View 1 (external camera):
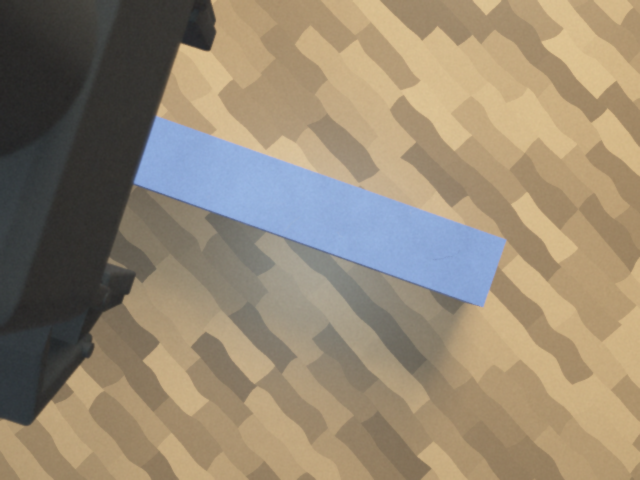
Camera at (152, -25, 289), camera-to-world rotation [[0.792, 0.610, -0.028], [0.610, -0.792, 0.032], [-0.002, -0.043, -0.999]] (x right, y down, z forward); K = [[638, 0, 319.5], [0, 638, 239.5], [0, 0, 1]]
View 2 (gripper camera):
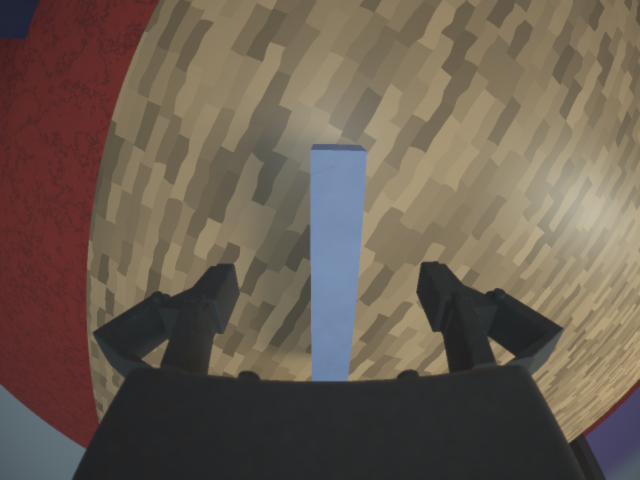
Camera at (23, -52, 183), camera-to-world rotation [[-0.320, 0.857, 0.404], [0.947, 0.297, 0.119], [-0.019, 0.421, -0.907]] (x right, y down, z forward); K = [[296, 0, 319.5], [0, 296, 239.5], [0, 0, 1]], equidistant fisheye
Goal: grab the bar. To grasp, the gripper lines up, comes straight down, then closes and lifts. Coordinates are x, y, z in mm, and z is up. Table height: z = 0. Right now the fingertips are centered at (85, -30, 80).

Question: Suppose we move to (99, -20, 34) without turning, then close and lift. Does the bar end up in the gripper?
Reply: No.
